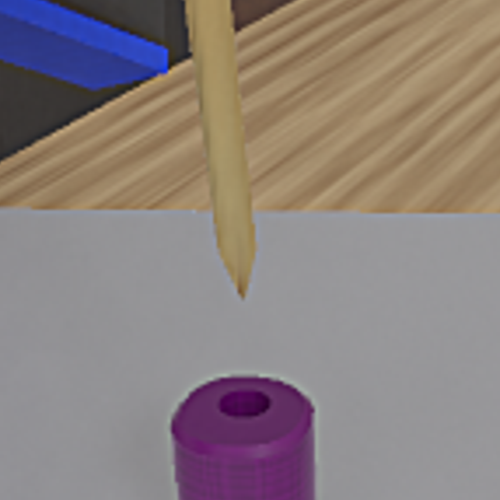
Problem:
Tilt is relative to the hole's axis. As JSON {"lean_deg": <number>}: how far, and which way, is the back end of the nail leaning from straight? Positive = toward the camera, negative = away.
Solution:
{"lean_deg": 10}

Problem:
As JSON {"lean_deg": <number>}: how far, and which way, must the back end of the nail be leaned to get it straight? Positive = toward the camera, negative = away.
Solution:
{"lean_deg": -10}

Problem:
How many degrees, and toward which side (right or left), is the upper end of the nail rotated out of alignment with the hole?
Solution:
3° to the left

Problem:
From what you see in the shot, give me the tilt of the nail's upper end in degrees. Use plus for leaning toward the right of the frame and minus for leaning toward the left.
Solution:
-3°
